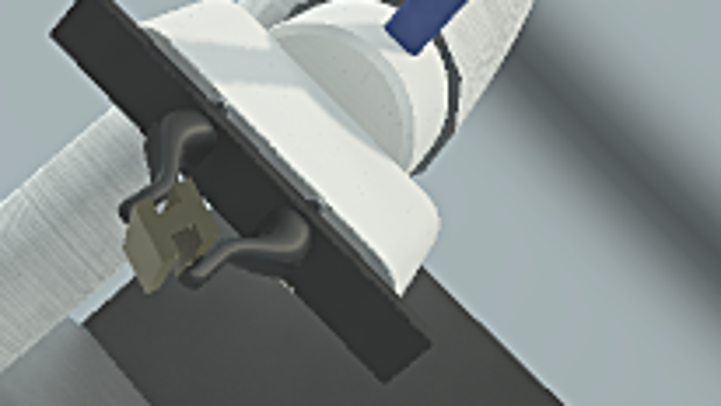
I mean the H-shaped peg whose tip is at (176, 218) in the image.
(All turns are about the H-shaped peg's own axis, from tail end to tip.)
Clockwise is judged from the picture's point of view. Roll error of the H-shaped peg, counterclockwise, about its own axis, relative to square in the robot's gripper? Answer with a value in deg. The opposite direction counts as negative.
-16
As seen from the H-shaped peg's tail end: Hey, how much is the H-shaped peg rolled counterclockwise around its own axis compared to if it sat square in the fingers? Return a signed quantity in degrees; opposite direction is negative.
16
